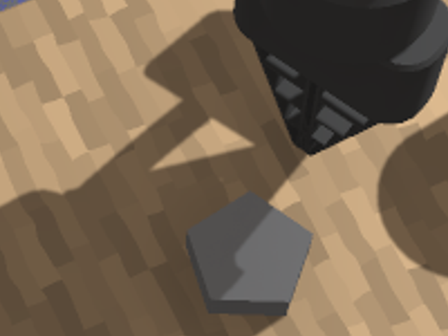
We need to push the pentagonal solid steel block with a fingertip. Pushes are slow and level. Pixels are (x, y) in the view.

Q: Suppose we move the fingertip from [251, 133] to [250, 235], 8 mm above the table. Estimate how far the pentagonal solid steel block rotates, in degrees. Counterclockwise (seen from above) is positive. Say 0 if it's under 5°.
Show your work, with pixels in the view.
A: In the view, it goes mostly down.
The center of mass is at [248, 258].
The push's line passes through the center of mass.
Pushing down, through the center of mass, slides it with almost no turn.
Answer: 0
